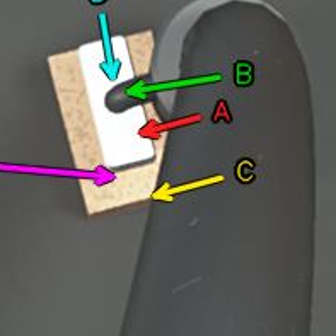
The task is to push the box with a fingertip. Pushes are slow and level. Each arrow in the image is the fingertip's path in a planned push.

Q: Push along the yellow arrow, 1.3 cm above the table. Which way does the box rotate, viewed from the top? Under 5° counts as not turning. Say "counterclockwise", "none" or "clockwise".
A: clockwise

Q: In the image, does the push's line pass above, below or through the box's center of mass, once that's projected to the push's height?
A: Below it

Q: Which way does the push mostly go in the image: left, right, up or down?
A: left

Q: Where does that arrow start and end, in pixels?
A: From (221, 177) to (155, 195)
